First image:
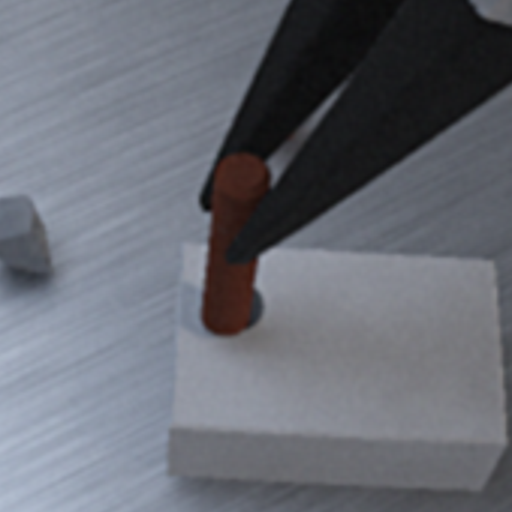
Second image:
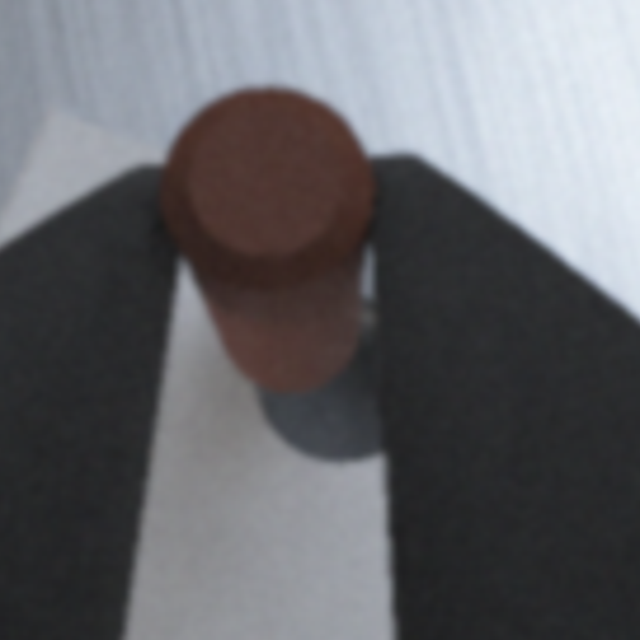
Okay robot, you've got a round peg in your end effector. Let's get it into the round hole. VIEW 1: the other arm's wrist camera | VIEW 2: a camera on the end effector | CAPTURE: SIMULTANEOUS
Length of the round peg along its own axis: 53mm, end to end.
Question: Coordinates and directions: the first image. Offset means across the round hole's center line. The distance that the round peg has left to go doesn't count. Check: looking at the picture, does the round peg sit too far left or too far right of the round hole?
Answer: Too far left
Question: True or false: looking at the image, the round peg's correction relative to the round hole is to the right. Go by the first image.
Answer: True
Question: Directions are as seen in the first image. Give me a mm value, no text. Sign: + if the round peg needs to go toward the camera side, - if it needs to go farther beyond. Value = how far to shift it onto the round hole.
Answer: -5
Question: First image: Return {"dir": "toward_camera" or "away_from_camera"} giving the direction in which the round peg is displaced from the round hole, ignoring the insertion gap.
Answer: {"dir": "toward_camera"}
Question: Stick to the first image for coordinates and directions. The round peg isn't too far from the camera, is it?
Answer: No, it isn't.
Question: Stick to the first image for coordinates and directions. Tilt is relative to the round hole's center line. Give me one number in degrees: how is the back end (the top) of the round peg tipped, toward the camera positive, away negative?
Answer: -2°
